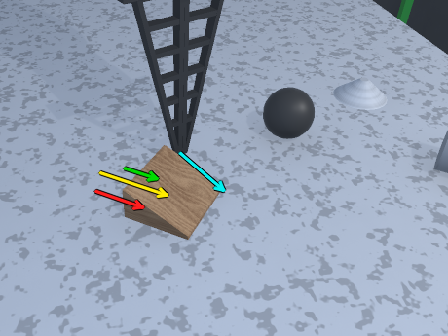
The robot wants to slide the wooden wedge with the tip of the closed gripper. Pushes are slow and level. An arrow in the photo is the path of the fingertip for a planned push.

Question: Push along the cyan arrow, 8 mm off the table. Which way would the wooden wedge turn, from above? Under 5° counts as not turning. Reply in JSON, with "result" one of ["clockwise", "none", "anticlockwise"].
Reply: {"result": "clockwise"}
